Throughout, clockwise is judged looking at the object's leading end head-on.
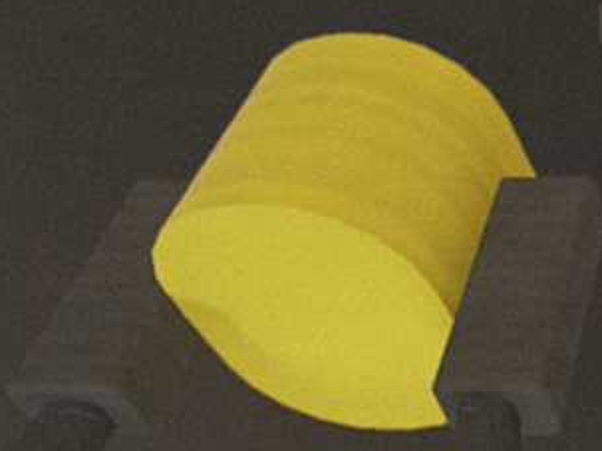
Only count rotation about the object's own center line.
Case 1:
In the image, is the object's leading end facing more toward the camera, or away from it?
Away

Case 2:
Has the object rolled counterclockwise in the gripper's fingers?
No

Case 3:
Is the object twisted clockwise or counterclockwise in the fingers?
Clockwise
